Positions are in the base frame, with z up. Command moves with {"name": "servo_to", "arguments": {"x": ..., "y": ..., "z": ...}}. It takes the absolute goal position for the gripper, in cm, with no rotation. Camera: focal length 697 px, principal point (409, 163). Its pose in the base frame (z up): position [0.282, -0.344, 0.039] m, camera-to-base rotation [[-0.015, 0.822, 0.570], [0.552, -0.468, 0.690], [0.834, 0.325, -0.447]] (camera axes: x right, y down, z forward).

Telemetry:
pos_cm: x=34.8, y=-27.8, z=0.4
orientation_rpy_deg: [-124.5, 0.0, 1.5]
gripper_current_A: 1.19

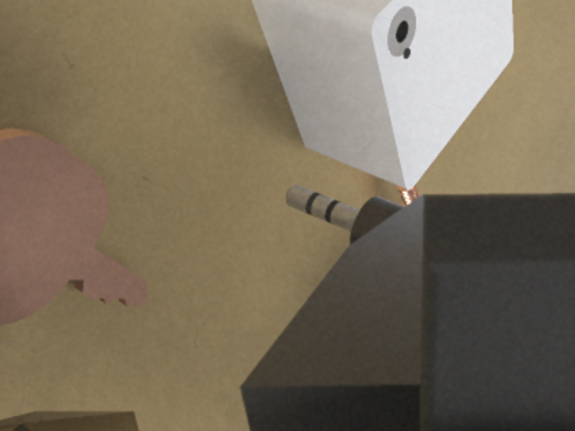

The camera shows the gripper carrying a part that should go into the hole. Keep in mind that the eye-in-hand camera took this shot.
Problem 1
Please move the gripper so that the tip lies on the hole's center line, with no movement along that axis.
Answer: {"name": "servo_to", "arguments": {"x": 33.3, "y": -24.6, "z": 0.4}}
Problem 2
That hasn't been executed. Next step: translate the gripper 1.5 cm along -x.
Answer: {"name": "servo_to", "arguments": {"x": 33.3, "y": -27.8, "z": 0.4}}
